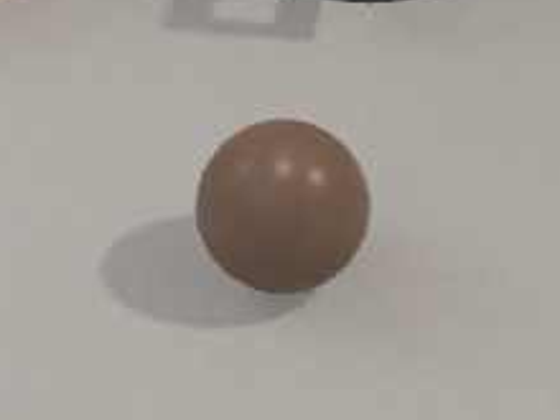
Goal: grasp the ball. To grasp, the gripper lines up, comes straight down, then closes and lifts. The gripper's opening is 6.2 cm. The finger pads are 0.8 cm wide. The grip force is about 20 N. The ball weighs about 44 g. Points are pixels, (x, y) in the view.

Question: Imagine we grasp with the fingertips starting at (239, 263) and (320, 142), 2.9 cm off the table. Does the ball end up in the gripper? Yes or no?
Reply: Yes
